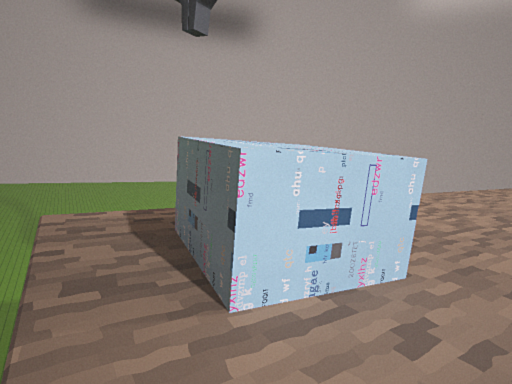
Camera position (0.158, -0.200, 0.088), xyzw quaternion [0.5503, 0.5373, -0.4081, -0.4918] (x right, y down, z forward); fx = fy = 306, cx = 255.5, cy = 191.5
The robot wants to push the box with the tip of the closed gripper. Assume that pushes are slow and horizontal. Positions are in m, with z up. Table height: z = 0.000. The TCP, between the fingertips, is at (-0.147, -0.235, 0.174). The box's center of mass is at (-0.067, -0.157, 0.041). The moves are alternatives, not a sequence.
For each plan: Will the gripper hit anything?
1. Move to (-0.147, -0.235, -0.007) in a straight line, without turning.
Yes
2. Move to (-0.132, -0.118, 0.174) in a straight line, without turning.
No
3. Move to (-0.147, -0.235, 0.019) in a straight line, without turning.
Yes
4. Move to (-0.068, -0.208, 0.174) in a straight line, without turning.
No
